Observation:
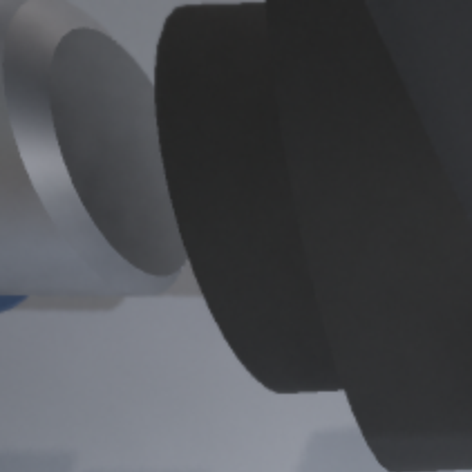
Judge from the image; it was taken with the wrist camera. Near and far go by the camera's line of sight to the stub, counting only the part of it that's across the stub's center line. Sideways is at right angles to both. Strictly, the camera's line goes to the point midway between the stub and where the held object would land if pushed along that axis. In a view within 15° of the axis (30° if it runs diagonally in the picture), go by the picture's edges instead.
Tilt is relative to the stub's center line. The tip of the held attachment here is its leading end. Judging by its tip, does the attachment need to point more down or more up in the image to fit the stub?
up
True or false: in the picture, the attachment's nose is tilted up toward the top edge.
False
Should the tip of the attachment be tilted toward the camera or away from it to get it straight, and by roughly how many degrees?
Away from the camera, 5°
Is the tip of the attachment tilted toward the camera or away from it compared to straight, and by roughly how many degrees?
Toward the camera, 5°
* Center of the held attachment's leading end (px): [252, 225]
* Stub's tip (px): [134, 163]
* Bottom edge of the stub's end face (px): [167, 275]
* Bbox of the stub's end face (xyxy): [50, 27, 195, 276]
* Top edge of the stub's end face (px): [96, 30]
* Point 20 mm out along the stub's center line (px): [335, 165]
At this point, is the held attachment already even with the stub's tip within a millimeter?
No
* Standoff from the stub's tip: 11.0 mm
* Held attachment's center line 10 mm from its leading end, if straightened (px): [350, 226]
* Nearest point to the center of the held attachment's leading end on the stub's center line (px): [245, 164]
